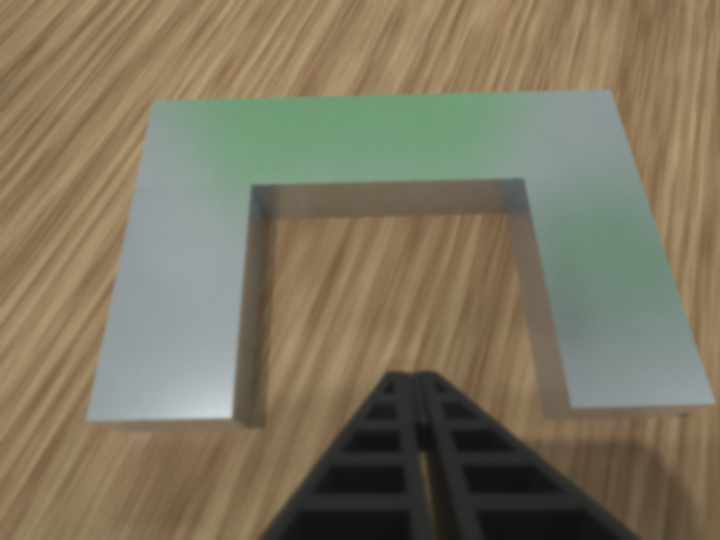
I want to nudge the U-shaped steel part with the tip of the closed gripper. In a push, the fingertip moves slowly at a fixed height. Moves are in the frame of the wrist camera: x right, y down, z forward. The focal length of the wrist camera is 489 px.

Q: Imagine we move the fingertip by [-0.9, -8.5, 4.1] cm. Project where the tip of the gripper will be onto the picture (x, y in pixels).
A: [364, 59]

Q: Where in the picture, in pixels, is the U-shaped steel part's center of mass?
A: [387, 218]

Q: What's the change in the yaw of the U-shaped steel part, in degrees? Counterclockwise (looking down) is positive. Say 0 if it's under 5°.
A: 0
